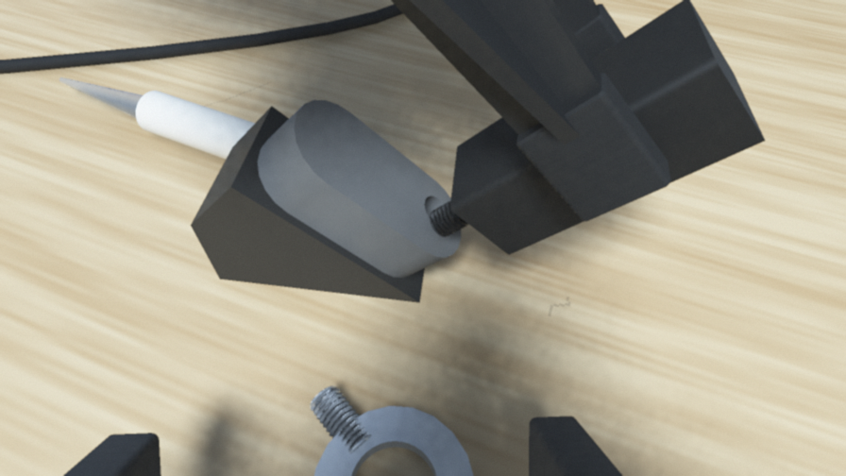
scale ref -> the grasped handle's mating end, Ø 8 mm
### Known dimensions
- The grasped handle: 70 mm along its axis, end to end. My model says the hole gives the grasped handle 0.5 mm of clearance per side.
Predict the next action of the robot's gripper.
Move the grasped handle 3.3 mm up in the image and 3.8 mm away from the camera. Then push it straight in.
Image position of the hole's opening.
[436, 211]
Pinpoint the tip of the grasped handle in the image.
[439, 223]
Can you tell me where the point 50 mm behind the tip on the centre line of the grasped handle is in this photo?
[618, 126]
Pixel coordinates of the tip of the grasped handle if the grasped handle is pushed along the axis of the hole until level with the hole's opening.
[435, 225]
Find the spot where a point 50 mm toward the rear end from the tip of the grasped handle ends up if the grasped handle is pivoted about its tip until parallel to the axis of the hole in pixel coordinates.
[618, 126]
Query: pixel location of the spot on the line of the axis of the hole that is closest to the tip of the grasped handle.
[440, 208]
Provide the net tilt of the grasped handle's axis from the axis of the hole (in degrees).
0 deg
